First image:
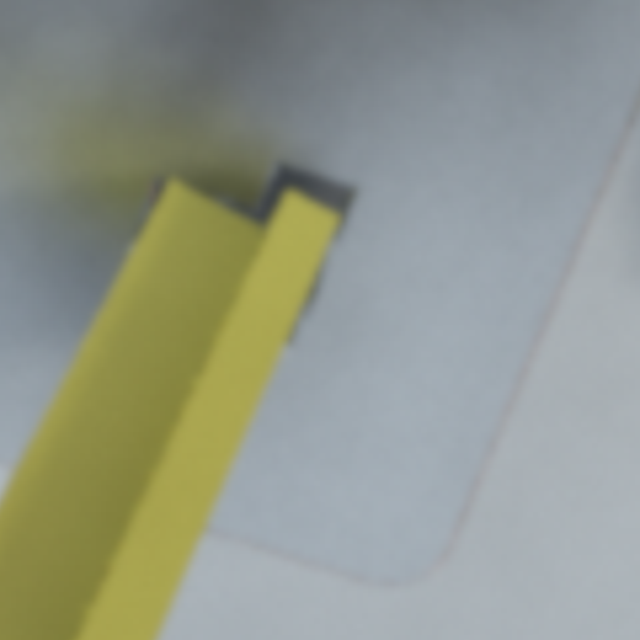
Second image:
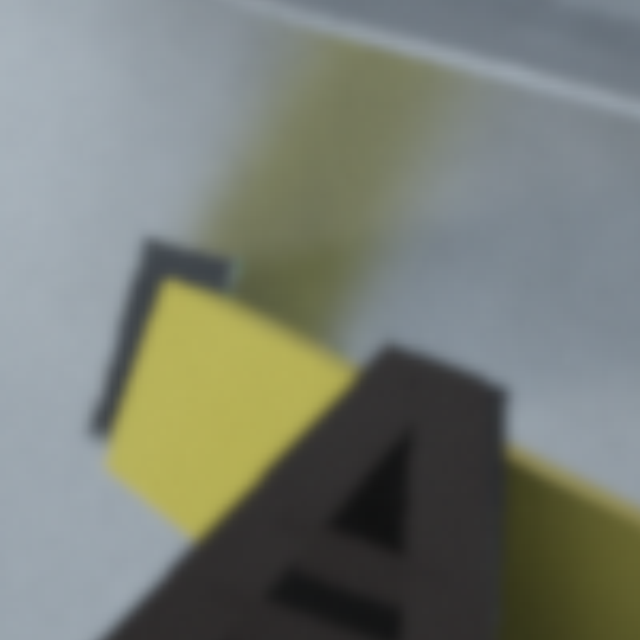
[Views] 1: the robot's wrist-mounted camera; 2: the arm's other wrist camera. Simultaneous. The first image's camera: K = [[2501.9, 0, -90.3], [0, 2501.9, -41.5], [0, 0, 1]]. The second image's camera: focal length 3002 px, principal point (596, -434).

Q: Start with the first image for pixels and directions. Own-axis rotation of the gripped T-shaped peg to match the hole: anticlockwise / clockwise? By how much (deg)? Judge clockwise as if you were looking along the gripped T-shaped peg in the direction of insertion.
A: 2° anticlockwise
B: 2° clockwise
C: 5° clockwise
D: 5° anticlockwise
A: D
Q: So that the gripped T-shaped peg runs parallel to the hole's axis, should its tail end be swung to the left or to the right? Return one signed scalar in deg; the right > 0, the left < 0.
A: 18
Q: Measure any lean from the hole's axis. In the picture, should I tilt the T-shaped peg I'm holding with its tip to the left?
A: Yes
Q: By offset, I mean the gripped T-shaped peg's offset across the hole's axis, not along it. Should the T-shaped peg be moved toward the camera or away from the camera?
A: away from the camera
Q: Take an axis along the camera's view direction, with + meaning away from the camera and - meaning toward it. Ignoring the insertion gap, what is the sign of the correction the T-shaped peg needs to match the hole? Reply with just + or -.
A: +
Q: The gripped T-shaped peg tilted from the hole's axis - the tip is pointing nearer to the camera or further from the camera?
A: Nearer
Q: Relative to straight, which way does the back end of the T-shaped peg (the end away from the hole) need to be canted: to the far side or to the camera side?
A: Camera side
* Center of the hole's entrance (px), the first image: (234, 242)
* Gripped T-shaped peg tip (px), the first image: (234, 234)
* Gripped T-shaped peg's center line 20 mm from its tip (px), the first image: (144, 419)
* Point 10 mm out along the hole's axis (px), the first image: (239, 303)
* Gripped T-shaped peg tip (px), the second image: (221, 398)
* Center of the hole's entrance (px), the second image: (220, 365)
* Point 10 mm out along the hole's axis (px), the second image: (215, 439)
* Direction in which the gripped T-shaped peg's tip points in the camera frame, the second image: [-0.38, 0.09, 0.92]
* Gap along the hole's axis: 1.7 mm
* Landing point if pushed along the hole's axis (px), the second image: (222, 386)
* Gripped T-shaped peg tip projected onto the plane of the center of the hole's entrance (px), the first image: (233, 225)
